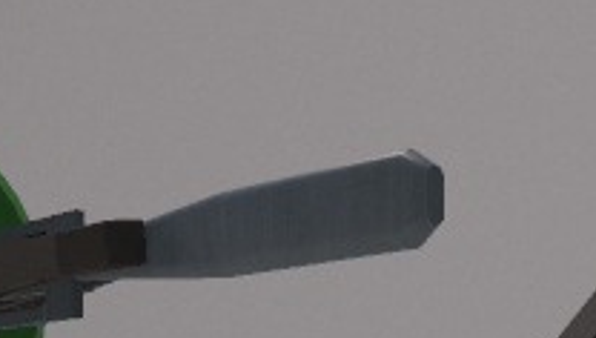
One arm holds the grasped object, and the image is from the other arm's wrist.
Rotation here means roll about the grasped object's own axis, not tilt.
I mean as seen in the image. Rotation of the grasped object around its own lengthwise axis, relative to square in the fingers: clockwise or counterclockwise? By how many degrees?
Clockwise, 9°

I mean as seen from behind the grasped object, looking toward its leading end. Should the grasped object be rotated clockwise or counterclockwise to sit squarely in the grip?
Clockwise

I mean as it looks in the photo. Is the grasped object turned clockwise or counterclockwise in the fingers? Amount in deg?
Clockwise, 9°

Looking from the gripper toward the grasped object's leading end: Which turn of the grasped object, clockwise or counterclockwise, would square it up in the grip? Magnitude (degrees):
Clockwise, 9°
